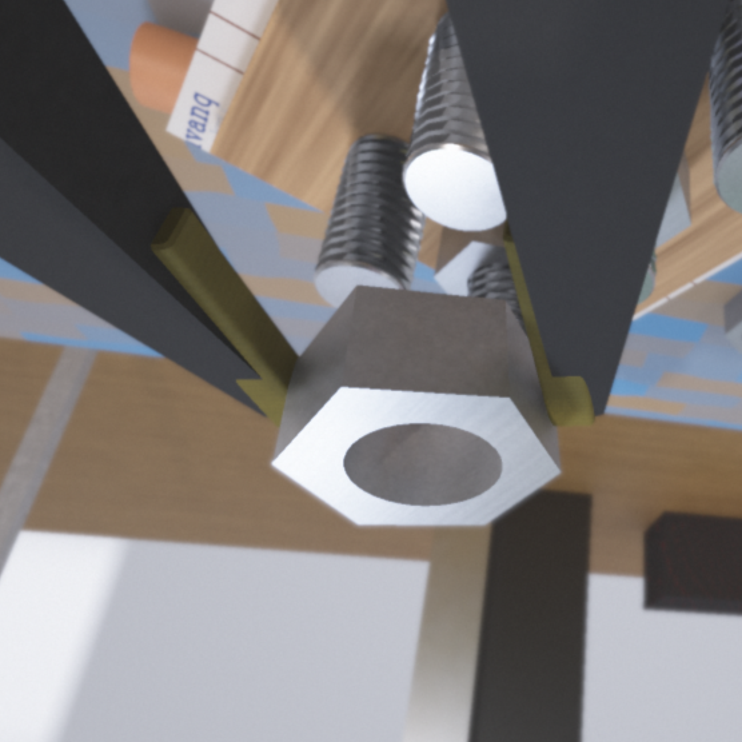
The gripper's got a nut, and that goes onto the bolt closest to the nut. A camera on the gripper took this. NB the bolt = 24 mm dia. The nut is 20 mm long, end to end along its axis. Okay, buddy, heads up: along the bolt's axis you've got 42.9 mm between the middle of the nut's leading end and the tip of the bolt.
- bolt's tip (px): [460, 193]
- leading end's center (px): [430, 372]
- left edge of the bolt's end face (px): [405, 178]
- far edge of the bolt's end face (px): [454, 228]
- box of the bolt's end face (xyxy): [406, 150, 513, 230]
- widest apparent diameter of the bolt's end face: 111 px
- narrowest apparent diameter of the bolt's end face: 76 px
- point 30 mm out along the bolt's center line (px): [440, 312]
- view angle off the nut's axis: 49.1 degrees
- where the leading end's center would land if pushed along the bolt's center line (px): [460, 193]
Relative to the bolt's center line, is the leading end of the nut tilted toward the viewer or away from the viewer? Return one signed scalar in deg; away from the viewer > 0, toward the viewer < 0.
+12.2
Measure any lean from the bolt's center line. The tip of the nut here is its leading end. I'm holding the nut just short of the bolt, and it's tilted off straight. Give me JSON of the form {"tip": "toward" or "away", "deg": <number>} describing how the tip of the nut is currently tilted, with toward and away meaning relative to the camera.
{"tip": "away", "deg": 12.2}
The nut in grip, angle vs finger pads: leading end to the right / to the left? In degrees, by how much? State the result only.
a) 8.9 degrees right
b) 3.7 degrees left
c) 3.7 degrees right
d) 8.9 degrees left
d
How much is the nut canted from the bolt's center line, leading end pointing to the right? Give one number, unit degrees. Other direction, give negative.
-4.9
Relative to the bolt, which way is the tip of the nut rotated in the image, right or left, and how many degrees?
Left, 4.9 degrees
